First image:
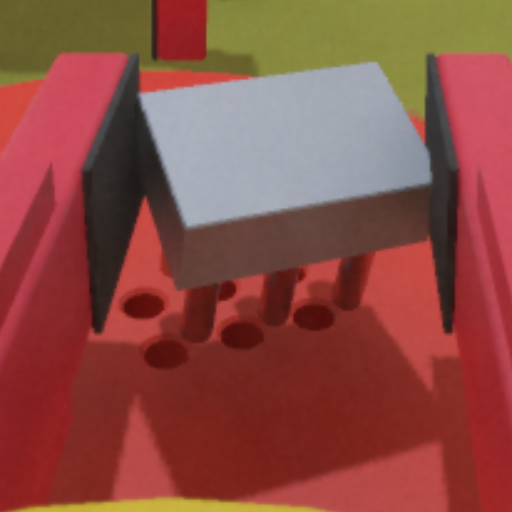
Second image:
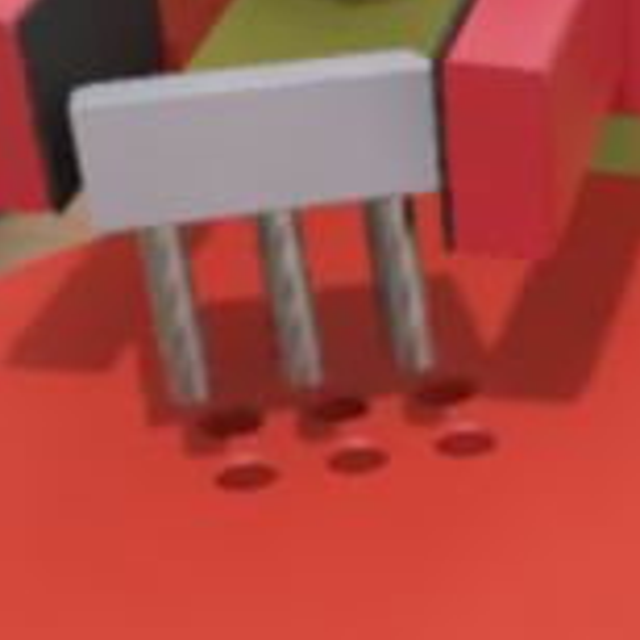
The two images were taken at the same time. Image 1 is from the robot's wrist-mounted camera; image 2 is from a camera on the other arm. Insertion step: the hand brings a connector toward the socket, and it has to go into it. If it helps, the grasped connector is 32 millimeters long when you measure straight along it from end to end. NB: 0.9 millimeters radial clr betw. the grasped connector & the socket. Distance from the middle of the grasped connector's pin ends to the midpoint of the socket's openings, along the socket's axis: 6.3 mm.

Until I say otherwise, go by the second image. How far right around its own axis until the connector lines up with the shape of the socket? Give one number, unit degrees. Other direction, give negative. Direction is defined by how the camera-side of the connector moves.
2

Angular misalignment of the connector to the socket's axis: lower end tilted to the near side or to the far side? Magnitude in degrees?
Near side, 16°

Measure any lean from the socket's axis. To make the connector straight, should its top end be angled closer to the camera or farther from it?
It should be angled closer to the camera.

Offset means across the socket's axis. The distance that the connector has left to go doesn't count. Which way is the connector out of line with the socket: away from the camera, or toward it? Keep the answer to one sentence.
It is out of line away from the camera.

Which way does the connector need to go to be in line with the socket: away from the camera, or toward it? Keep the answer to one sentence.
It needs to go toward the camera.

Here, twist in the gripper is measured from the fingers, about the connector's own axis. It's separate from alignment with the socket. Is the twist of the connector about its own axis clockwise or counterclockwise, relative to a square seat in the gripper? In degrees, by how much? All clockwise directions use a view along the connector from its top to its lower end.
Counterclockwise, 21°
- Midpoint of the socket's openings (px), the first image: (228, 308)
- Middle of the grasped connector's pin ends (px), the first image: (260, 282)
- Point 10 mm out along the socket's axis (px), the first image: (229, 255)
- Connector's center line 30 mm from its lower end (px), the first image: (288, 145)
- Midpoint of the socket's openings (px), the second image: (348, 430)
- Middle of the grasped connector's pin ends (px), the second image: (301, 370)
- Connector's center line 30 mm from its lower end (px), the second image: (254, 93)
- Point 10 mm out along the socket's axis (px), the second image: (338, 349)
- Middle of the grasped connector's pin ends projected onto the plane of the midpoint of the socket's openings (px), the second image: (308, 421)
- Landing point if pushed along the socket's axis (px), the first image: (260, 315)
